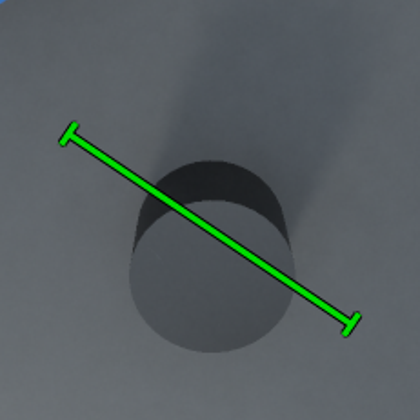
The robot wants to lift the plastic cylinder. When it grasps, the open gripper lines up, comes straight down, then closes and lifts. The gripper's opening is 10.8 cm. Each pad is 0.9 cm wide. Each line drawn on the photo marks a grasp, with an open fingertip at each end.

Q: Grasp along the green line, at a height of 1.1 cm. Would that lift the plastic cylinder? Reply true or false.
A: true
